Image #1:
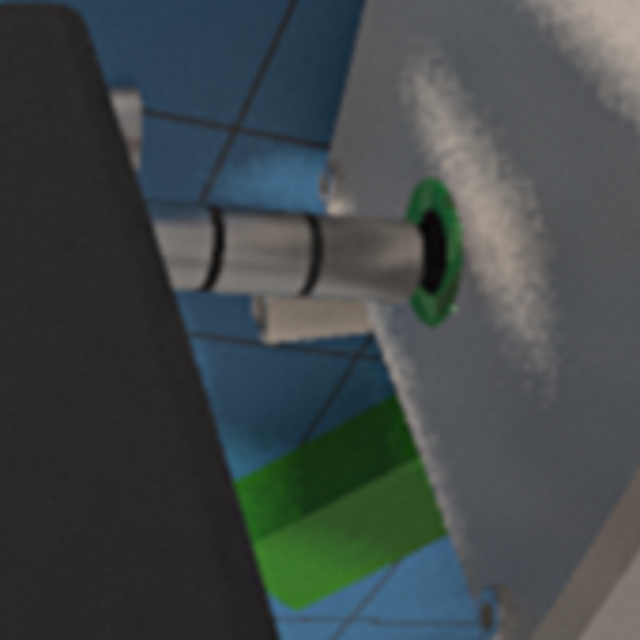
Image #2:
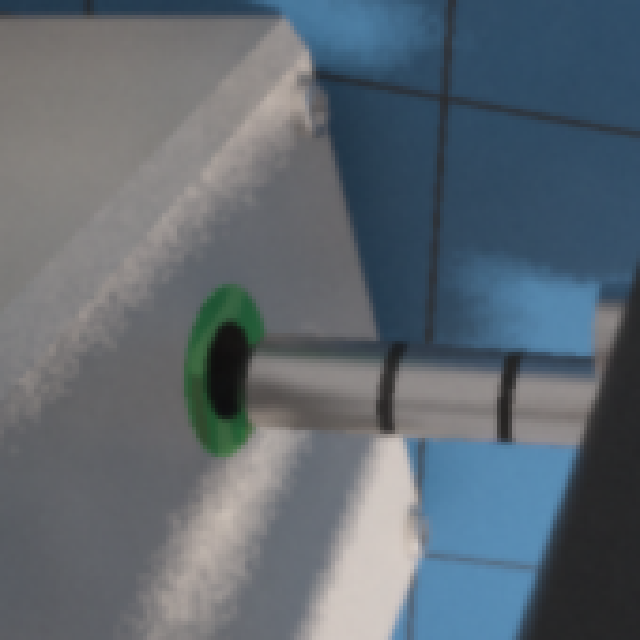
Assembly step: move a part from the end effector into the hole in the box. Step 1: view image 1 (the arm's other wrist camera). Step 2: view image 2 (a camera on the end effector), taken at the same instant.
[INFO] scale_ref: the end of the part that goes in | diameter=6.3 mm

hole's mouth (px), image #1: (430, 251)
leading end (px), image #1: (413, 262)
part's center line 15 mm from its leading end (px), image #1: (230, 249)
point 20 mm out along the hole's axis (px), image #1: (180, 258)
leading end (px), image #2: (250, 378)
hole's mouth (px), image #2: (228, 370)
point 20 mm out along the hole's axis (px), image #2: (532, 364)
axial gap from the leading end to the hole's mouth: 0.002 m
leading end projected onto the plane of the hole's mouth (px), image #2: (222, 379)
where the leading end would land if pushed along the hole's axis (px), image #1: (434, 261)
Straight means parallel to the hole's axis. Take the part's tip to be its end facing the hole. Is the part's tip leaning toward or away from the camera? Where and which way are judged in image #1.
It's leaning away from the camera.
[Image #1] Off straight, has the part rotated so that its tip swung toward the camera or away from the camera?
Away from the camera
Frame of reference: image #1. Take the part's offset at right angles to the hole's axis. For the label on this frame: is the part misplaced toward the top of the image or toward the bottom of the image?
Bottom
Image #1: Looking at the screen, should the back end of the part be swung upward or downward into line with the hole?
downward
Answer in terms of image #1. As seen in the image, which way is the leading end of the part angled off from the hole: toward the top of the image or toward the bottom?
bottom
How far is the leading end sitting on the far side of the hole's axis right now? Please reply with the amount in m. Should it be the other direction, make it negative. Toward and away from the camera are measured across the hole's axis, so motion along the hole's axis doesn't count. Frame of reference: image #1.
-0.001
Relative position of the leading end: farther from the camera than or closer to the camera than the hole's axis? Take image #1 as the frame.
closer
